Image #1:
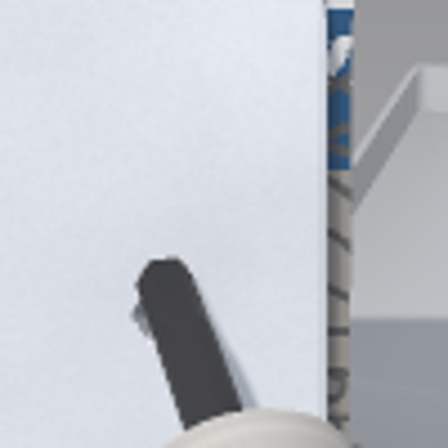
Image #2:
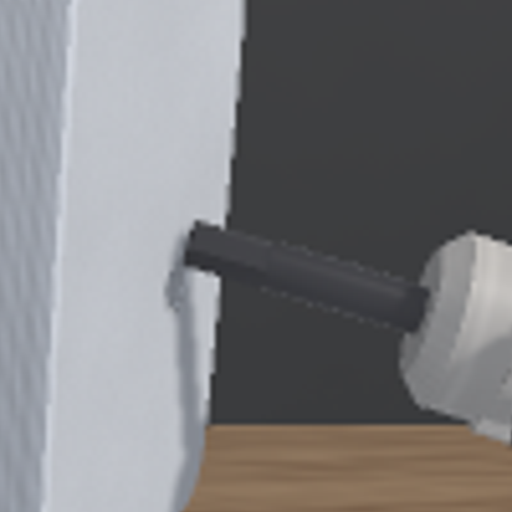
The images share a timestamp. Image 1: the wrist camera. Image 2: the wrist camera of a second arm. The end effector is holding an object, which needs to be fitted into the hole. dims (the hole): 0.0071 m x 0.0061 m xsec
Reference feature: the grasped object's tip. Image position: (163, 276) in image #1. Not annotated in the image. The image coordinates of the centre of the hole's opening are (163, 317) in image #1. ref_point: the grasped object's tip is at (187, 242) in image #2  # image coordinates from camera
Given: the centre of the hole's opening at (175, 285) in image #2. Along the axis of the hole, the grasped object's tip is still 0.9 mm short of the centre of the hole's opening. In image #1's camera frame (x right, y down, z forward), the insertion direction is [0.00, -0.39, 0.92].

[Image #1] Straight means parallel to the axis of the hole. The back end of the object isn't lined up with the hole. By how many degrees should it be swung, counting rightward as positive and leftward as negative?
-18°

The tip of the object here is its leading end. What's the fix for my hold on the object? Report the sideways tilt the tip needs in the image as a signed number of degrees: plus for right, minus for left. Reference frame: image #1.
18°

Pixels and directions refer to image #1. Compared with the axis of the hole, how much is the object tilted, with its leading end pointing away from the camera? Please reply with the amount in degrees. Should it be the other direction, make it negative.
-8

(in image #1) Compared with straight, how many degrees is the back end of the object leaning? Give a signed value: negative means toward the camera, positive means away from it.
+8°

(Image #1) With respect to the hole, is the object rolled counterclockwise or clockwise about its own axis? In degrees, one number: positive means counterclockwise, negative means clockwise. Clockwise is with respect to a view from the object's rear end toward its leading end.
0

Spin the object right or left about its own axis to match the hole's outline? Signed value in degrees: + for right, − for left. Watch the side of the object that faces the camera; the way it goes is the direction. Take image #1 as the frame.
0

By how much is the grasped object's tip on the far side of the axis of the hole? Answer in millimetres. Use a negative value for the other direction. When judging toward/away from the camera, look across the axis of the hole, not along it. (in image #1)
-5.6
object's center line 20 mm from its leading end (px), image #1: (208, 403)
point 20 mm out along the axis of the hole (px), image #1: (147, 421)
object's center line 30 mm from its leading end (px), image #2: (421, 311)
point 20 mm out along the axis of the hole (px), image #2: (331, 314)
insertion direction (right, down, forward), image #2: [-0.91, -0.22, 0.36]
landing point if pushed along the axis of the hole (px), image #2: (180, 241)
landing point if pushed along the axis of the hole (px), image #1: (163, 272)

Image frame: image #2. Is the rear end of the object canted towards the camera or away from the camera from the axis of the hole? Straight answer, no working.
away

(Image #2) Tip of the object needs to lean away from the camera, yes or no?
Yes
